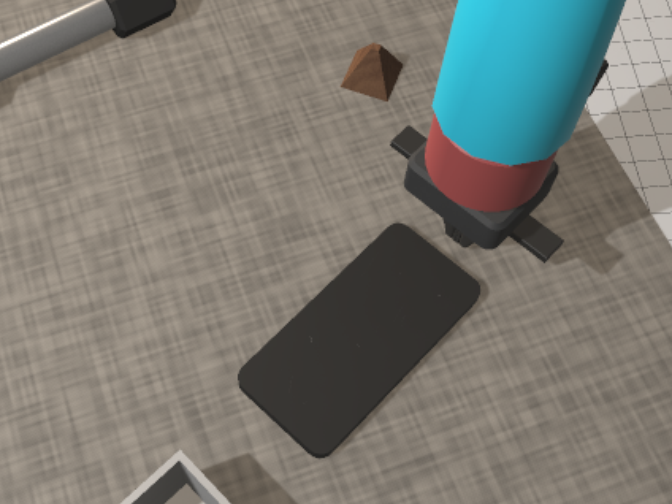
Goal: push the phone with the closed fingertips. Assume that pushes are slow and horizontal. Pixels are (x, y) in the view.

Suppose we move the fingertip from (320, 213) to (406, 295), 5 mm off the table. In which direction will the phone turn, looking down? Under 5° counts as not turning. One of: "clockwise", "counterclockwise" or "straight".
clockwise
